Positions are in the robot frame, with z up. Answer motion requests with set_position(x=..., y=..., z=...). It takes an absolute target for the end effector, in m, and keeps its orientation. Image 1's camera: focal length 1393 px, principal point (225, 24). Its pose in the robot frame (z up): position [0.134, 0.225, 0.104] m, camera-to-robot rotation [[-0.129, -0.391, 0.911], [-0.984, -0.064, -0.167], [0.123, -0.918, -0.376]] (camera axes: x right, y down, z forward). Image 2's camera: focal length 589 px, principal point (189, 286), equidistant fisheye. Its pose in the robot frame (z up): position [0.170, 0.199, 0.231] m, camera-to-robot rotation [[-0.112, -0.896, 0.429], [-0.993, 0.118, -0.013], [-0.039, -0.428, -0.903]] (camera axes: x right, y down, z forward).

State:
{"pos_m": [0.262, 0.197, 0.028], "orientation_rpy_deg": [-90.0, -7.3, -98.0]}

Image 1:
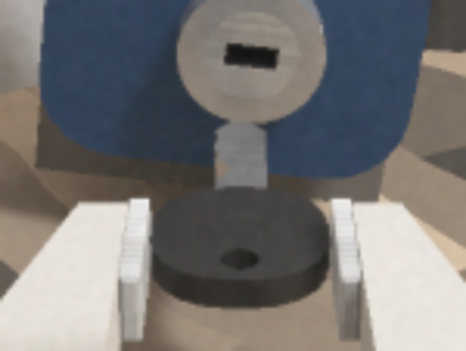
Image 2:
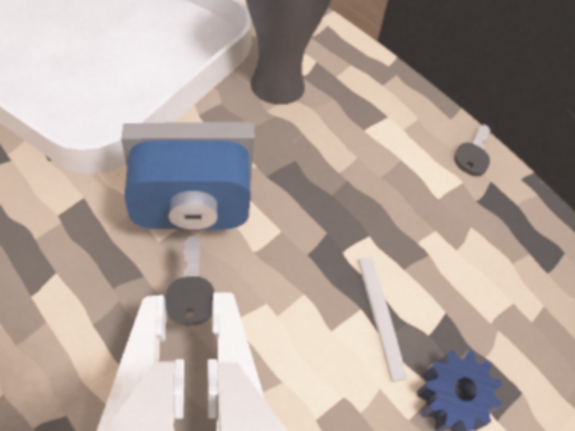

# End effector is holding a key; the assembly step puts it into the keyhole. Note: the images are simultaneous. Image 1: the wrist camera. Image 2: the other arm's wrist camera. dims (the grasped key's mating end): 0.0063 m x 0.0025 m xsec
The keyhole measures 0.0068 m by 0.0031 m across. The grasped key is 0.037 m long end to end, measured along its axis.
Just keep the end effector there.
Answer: set_position(x=0.262, y=0.197, z=0.028)
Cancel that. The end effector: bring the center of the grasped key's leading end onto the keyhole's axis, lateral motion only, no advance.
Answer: set_position(x=0.262, y=0.197, z=0.036)
